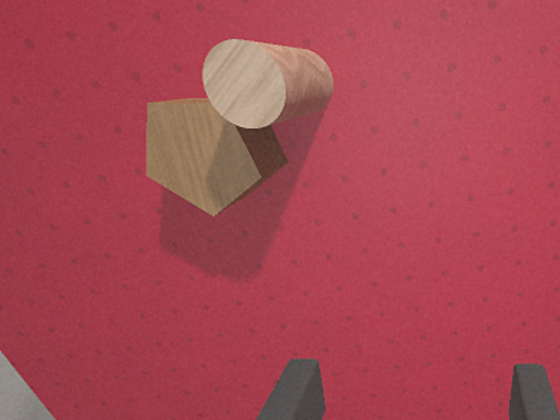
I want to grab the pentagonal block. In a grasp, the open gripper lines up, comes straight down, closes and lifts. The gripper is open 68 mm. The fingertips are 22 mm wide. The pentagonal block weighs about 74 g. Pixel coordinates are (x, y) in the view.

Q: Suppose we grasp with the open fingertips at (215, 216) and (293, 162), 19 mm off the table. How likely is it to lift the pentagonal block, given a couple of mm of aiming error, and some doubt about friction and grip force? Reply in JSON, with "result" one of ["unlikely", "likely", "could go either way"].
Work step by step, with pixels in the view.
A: Way in: clear.
The fingers overlap it by 22 mm from their tips.
Width at the pads: 47 mm
Once gripped, the pads press on it about 20° from head-on.
Weight: about 74 g
Center of mass: (218, 150), 26 mm horizontally from the middle of where it's gripped
The pads can hold that.
Answer: {"result": "likely"}
